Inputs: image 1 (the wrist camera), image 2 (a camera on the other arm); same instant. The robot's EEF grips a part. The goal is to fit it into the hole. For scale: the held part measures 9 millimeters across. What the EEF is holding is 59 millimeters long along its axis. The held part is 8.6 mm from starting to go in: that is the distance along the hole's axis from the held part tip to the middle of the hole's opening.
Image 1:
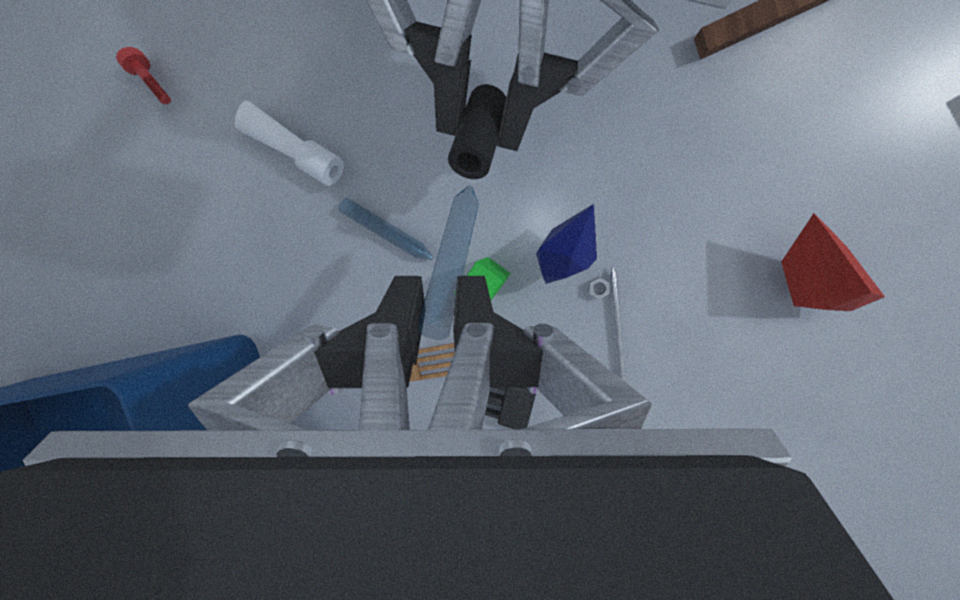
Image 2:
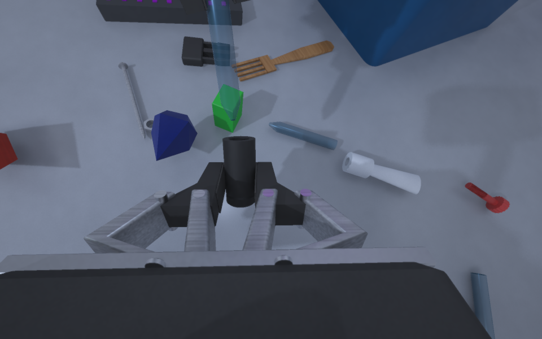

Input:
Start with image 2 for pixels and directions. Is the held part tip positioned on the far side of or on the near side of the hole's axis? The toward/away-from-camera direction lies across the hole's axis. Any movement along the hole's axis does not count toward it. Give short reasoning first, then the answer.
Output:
Image 2: tip at (233, 120), hole at (239, 138)
Image 1: tip at (469, 187), hole at (468, 163)
Let g be the gap along the axis, d the offset away from image 2's camera, and s the offset to the right in image 2
s ≈ -2.4 mm
In image 2 it looks 8.9 mm out along the axis: 0.99 g + 0.16 d = 8.9
In image 1 it looks 7.5 mm out along the axis: 0.74 g + 0.64 d + 0.2 s = 7.5
Solving: g = 8.6 mm, d = 2.6 mm
=> far side
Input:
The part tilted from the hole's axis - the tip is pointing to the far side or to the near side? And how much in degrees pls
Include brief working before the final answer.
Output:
If it were straight, the part would be seen about 85° from end-on
It's seen about 76° from end-on
Its back end leans 85 - 76 = 9° to the near side, so its tip points to the far side
=> far side, 9 degrees
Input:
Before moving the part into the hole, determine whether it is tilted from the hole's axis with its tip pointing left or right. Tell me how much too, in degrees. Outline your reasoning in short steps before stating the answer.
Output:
Tip at (233, 120)
30 mm back along its center line: (223, 48)
If it were straight, that would be at (229, 50)
The difference has a component of 5.9 px left
At about 2.38 px/mm, that's 5.9 / 2.38 = 2.5 mm
Its back end leans asin(2.5 / 30) = 5° that way, so its tip points right
=> right, 5 degrees
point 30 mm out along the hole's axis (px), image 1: (446, 231)
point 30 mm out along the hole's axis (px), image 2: (236, 70)
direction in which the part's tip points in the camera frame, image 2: [0.05, 0.89, 0.46]
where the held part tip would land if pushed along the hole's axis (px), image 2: (234, 137)
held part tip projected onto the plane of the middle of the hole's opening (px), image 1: (475, 169)
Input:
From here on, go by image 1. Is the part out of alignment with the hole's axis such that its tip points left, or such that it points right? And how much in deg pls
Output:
left, 2 degrees
